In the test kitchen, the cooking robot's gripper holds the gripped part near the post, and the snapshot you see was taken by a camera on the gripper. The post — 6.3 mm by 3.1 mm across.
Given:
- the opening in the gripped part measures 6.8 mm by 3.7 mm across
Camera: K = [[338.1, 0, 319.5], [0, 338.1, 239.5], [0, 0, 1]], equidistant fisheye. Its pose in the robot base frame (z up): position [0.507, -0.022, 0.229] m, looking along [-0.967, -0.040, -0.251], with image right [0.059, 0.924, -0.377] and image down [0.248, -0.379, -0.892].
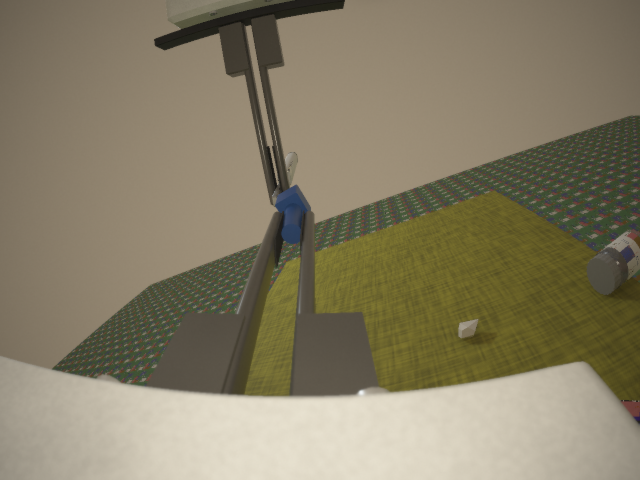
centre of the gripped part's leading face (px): (294, 201)
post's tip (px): (275, 202)
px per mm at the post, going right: 1.7
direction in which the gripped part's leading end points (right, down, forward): [-0.05, -0.37, 0.93]
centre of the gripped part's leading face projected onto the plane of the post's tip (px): (294, 199)
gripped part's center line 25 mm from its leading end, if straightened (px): (291, 215)

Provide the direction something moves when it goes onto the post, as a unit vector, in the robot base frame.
[-0.99, 0.09, 0.11]

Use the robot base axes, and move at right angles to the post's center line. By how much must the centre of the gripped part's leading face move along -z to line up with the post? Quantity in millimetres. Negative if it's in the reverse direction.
-3.0

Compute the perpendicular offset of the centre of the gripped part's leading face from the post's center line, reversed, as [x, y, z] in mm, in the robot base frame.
[-0.6, -11.0, 3.0]

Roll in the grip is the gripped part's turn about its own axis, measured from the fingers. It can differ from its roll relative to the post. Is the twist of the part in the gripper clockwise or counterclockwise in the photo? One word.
counterclockwise

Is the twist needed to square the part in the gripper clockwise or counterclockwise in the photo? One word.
clockwise

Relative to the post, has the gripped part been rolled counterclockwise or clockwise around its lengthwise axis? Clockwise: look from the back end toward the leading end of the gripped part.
counterclockwise

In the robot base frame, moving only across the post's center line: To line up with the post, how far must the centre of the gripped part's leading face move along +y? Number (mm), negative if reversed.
-11.0

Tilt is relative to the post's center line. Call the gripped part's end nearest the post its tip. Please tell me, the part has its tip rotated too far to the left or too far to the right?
Too far to the left.

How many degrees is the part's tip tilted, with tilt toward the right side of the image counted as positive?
-2°

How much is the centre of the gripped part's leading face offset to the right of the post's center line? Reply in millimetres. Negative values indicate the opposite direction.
10.4

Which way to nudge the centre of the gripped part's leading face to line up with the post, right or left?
left

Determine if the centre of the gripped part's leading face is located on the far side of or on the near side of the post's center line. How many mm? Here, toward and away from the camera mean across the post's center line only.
4.7 mm to the near side

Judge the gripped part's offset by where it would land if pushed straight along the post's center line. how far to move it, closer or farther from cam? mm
farther, 4.7 mm
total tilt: 2°
